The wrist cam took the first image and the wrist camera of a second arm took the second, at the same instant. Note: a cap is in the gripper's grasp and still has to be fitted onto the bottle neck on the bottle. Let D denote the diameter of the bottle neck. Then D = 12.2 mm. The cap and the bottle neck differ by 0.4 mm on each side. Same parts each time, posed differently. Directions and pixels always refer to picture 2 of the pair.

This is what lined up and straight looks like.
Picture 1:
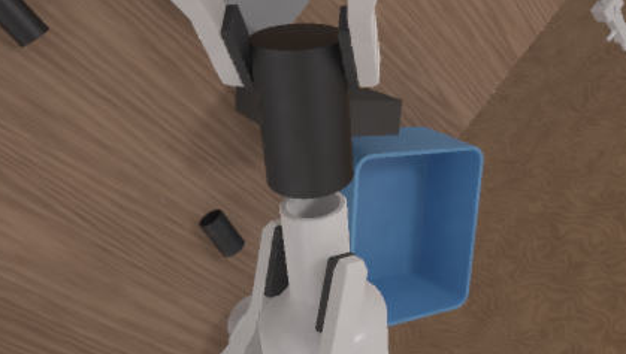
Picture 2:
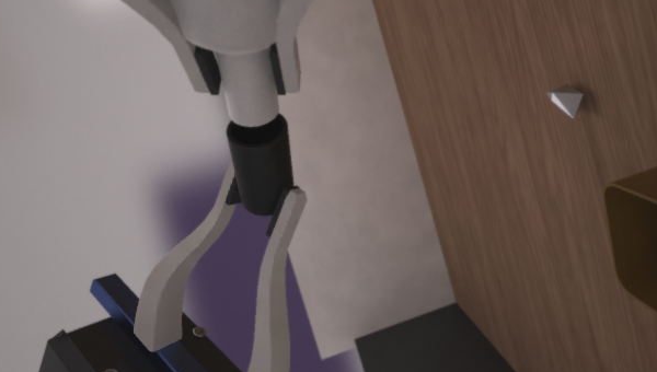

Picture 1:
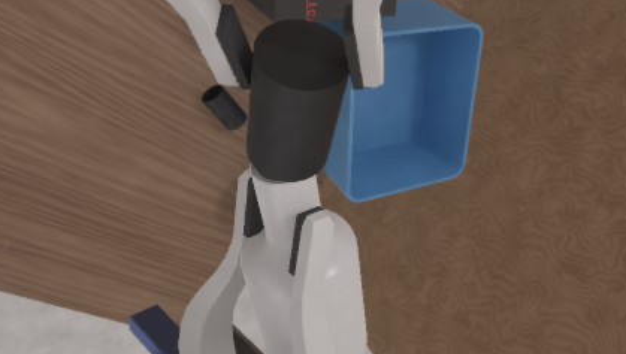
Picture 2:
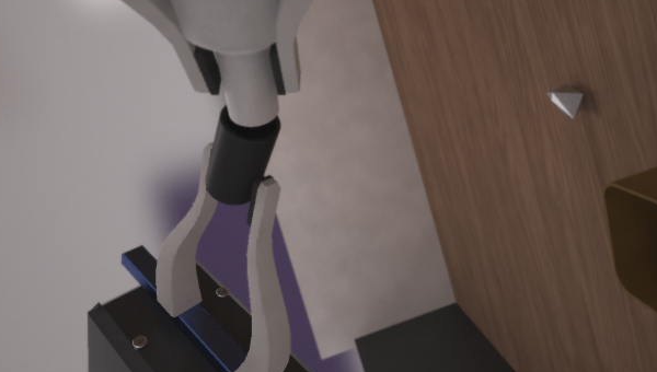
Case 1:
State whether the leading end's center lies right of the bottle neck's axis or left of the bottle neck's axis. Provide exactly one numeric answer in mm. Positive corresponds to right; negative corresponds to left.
-1.1
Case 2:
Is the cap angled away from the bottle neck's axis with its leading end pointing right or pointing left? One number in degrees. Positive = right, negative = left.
18.3
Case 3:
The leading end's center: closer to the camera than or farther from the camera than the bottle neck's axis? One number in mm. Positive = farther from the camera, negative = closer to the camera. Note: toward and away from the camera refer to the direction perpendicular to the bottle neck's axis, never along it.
1.4
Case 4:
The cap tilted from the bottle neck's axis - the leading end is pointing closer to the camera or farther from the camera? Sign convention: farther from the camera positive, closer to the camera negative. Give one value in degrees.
-6.2

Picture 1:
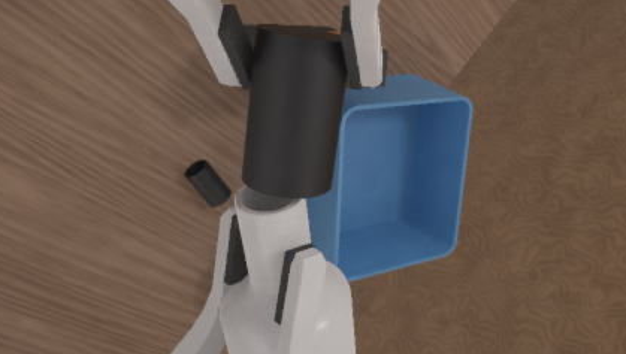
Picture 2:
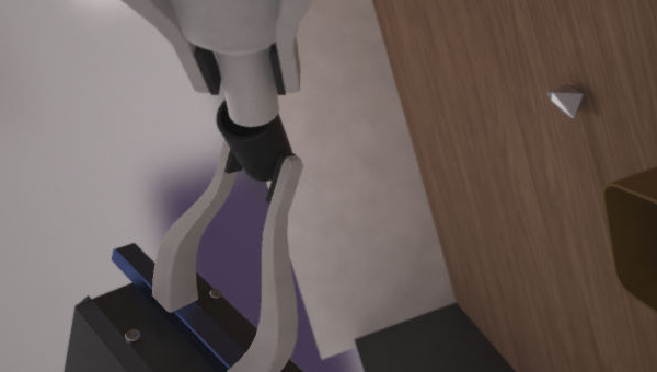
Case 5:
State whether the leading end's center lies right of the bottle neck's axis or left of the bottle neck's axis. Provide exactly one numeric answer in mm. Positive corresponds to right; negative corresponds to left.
-2.1
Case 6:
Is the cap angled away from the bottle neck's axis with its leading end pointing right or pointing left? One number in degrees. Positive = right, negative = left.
-8.4
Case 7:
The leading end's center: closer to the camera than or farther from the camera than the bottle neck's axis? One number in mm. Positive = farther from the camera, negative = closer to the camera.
2.7
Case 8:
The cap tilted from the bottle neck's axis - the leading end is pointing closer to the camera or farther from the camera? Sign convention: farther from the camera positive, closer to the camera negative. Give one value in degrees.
-17.9
